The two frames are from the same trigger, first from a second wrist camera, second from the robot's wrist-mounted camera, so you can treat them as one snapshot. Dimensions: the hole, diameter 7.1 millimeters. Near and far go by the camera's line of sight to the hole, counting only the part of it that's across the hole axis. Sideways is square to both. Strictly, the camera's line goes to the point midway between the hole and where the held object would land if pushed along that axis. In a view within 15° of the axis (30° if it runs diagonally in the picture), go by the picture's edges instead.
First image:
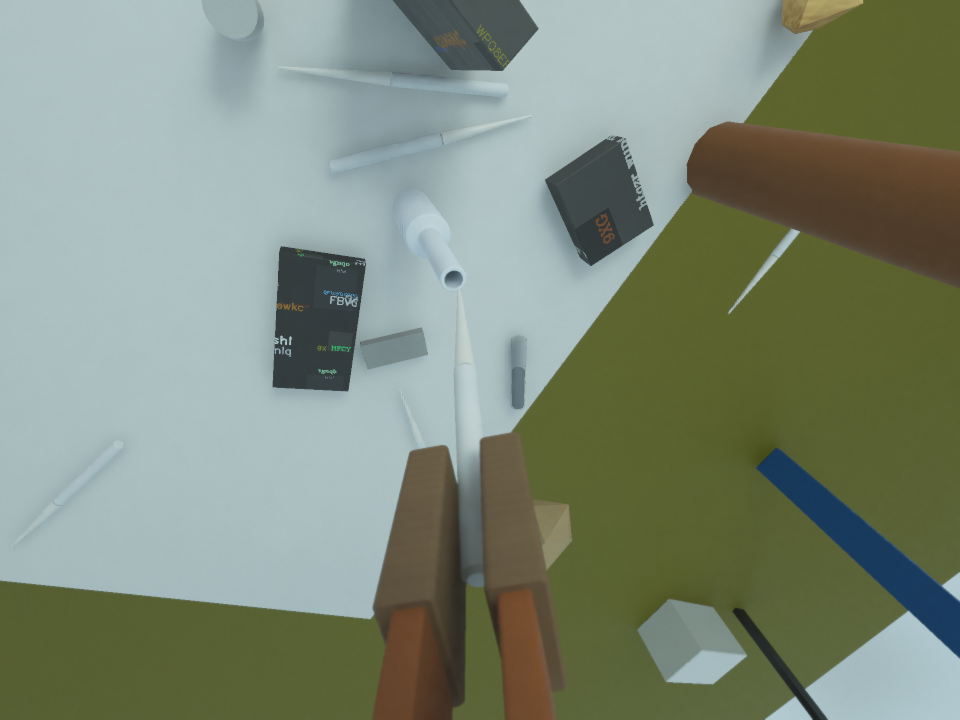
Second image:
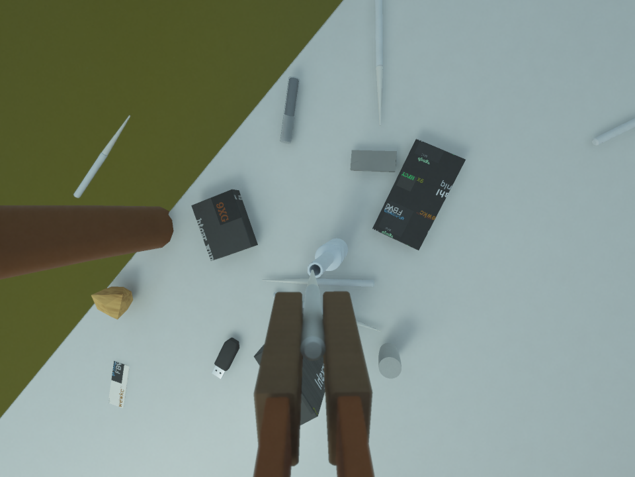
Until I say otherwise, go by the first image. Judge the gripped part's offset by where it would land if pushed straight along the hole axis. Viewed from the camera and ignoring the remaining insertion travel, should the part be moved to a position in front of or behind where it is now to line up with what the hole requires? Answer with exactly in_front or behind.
in_front

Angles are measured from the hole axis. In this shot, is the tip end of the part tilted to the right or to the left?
It's tilted to the right.

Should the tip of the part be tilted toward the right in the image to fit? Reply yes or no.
no
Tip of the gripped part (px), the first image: (459, 290)
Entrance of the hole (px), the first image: (453, 279)
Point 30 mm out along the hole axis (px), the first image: (474, 314)
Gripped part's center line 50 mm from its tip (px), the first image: (464, 371)
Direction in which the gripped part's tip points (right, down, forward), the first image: [-0.07, -0.56, 0.82]
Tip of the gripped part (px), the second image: (312, 270)
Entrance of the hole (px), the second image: (314, 270)
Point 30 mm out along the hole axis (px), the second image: (303, 280)
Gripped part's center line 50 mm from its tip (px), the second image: (312, 290)
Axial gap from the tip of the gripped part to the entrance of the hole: 7.8 mm
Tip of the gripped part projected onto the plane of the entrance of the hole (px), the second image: (314, 268)
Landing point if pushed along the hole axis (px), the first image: (454, 282)
